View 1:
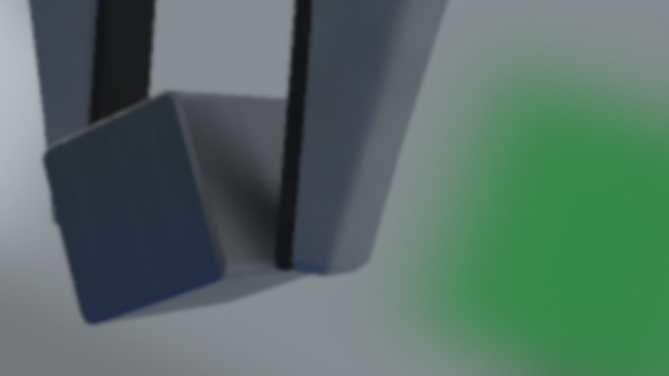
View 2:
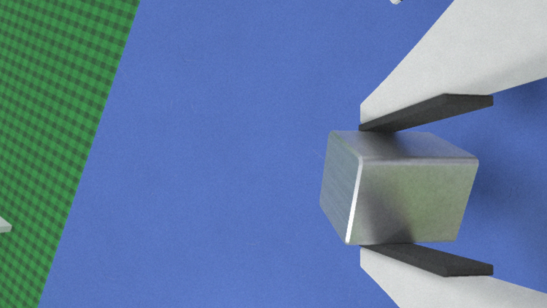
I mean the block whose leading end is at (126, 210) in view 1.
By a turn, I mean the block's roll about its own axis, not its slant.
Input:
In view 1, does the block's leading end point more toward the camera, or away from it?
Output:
Toward

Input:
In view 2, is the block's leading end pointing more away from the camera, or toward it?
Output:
Away

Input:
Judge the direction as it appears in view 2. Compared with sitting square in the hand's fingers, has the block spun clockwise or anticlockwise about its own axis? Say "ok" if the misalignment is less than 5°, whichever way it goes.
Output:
Clockwise

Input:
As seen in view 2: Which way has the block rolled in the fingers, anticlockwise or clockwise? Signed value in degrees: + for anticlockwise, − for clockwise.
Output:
-24

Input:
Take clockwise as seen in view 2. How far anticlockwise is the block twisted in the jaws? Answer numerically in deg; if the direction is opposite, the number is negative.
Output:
-24
